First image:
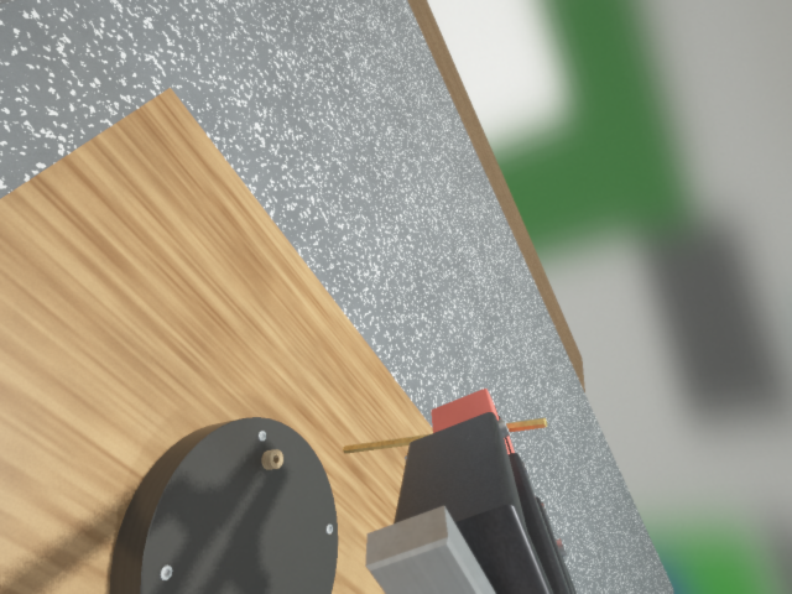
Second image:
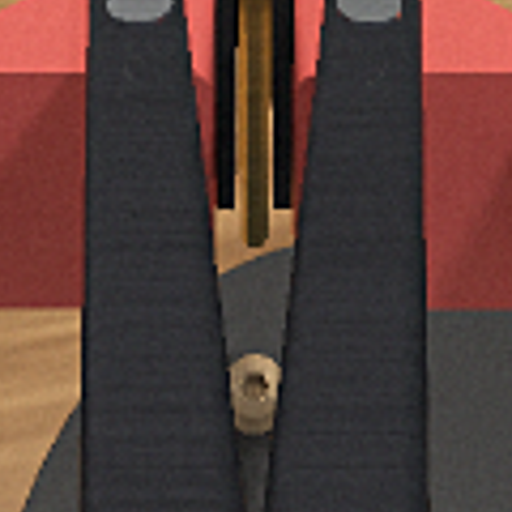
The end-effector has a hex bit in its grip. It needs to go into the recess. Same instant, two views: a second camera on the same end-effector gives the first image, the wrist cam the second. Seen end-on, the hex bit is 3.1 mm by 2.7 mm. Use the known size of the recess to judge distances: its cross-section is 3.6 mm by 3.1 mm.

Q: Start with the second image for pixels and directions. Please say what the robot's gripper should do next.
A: It's lined up and straight, so slide it straight in.
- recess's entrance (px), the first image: (276, 458)
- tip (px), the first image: (344, 449)
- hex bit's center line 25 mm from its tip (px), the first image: (401, 442)
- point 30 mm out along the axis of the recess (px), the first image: (335, 451)
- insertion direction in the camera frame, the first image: [-0.85, 0.25, 0.46]
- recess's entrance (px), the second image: (254, 385)
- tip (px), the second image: (254, 237)
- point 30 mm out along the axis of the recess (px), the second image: (254, 258)
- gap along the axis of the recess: 34.5 mm
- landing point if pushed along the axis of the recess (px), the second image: (254, 385)
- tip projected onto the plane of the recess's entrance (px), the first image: (276, 459)
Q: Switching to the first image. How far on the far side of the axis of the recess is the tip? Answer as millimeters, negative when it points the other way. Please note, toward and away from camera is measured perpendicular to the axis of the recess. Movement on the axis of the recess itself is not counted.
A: 0.0
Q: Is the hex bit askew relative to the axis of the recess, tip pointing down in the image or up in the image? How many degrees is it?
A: 0°
